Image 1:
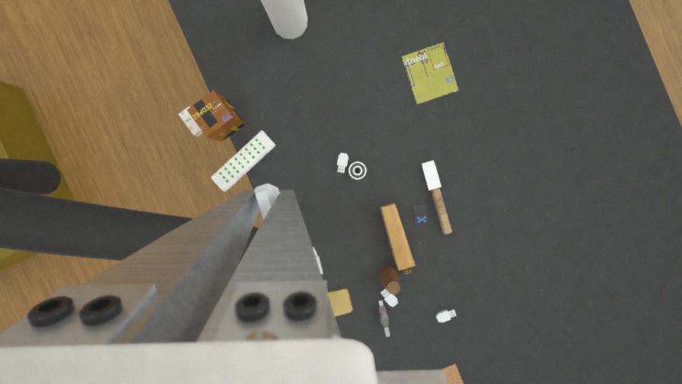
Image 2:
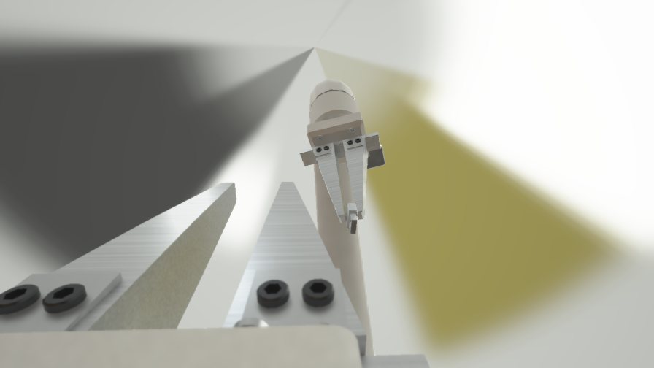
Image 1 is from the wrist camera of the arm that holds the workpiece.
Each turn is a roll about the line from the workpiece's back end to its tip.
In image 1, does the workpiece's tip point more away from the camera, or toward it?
away
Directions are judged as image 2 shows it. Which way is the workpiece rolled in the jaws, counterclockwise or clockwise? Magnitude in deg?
18° clockwise
